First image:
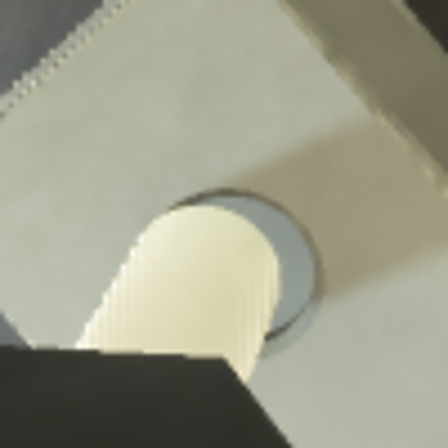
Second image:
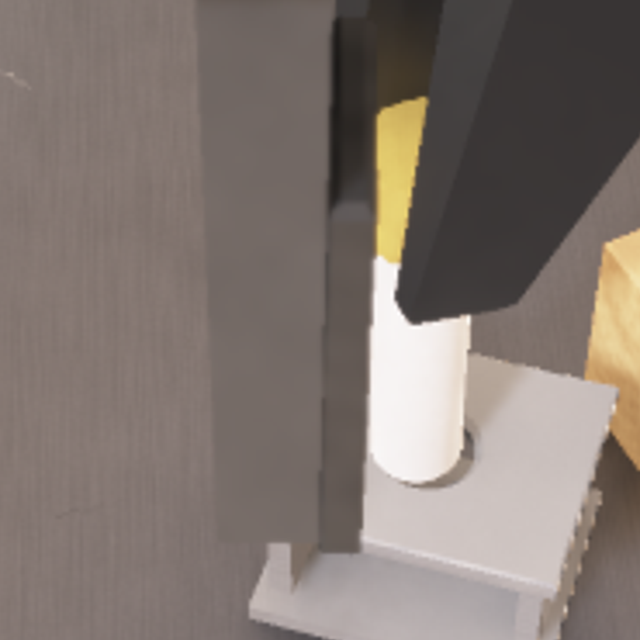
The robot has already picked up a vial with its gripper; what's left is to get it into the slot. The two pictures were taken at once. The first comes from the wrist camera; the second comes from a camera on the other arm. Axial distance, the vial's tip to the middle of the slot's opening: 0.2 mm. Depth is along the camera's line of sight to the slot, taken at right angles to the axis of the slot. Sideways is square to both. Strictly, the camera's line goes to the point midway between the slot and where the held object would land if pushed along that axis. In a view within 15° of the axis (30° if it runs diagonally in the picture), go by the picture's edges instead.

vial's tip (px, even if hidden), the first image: (206, 274)
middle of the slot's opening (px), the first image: (231, 277)
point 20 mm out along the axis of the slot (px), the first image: (177, 396)
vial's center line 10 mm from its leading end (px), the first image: (180, 329)
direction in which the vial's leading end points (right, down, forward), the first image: [0.24, -0.47, 0.85]
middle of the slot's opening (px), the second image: (429, 445)
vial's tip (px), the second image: (416, 449)
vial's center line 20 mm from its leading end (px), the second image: (419, 344)
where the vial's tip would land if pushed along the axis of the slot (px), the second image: (416, 450)
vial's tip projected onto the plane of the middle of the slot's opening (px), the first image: (207, 273)

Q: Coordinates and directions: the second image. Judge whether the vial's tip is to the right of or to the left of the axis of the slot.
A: left

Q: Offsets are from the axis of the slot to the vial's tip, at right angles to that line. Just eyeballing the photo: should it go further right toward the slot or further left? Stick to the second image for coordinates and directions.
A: It should go further right.

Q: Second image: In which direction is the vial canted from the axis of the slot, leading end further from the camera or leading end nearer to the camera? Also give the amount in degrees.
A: 0.0°

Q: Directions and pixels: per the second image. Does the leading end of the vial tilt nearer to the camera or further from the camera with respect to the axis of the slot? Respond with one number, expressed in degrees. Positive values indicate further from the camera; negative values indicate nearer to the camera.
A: 0.0
